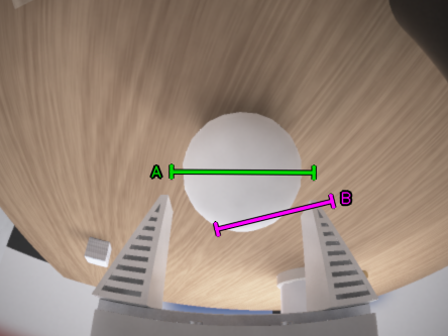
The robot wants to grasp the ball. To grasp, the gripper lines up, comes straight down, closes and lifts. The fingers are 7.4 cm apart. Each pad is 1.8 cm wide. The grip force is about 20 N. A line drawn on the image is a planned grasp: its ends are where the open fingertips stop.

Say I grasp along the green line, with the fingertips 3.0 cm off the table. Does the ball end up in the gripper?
Yes.
